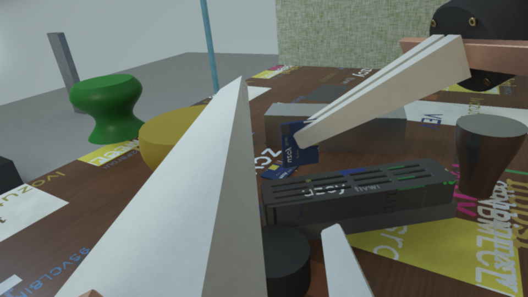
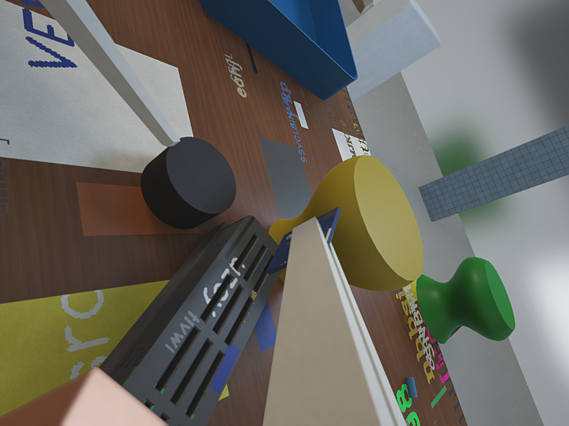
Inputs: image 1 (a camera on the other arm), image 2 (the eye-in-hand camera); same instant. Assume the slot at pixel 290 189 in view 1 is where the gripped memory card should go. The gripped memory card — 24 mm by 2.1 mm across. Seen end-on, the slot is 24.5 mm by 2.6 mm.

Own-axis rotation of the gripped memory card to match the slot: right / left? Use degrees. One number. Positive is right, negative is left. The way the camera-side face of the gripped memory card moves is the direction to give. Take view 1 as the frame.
-2

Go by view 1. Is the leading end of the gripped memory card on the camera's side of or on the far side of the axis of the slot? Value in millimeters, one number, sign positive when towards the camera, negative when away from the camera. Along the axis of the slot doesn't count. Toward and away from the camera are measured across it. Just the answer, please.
2.3

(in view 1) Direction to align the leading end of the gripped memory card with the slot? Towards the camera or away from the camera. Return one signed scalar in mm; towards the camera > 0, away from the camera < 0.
-2.3

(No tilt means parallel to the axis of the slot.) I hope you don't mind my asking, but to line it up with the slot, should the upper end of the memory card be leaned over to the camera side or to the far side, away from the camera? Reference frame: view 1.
Far side

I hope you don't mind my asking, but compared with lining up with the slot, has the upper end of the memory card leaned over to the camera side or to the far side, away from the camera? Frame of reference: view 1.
Camera side

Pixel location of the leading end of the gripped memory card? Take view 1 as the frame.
[300, 165]

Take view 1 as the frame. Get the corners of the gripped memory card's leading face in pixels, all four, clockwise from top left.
[282, 166], [317, 161], [318, 163], [283, 168]

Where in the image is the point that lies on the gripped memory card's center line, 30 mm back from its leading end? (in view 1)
[299, 124]

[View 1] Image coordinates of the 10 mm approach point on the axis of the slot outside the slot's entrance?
[289, 176]

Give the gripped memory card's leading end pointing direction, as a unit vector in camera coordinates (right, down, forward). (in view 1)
[0.07, 0.87, 0.50]

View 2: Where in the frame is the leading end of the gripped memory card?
[276, 253]

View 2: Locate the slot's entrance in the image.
[256, 261]

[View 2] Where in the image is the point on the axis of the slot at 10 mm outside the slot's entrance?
[270, 256]

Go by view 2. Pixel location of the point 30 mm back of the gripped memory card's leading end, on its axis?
[329, 228]

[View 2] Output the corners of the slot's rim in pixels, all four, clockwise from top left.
[264, 244], [267, 247], [247, 281], [244, 277]

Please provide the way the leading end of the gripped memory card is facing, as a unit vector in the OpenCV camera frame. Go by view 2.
[-0.69, 0.40, 0.60]

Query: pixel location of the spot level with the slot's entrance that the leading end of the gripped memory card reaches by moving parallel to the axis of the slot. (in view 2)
[245, 266]

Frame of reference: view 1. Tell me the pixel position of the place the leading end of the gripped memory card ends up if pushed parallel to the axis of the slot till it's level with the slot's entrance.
[301, 190]

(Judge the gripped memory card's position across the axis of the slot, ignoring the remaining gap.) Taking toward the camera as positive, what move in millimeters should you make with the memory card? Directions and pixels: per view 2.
-8.0 mm

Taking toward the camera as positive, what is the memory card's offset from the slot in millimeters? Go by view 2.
8.0 mm

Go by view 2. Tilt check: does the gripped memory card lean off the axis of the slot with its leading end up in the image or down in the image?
Down

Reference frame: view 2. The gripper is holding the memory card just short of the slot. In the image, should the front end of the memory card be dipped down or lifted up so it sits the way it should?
up
